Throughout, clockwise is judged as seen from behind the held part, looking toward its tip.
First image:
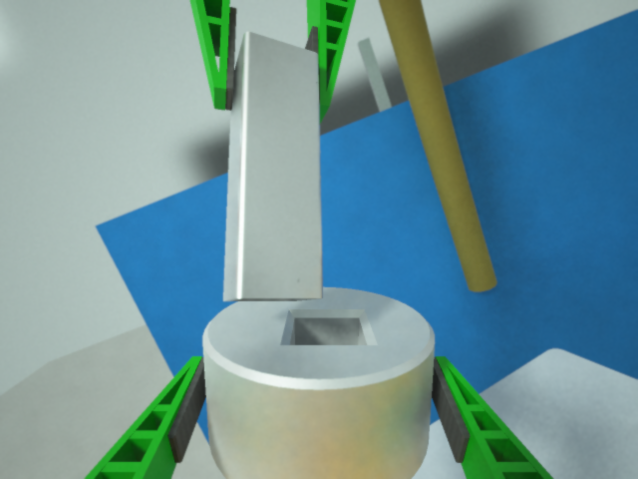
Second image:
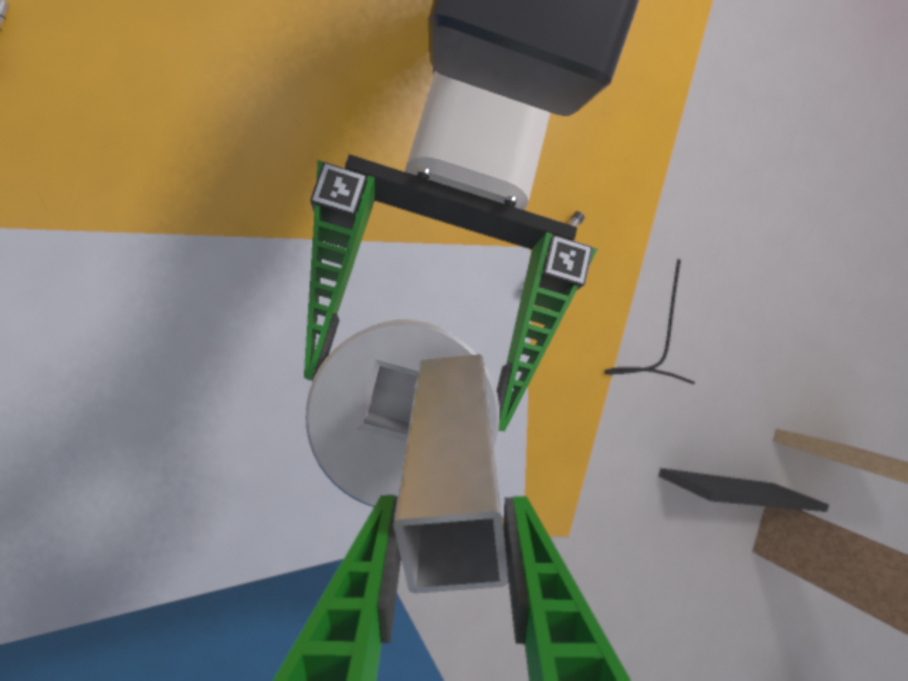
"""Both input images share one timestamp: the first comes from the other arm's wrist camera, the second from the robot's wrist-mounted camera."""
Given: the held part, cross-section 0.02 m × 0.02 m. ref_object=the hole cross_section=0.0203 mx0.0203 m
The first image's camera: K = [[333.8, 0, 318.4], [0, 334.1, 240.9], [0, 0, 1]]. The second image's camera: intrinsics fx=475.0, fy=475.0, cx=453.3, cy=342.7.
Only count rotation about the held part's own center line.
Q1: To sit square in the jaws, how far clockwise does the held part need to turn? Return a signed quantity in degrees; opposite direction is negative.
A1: 6.9
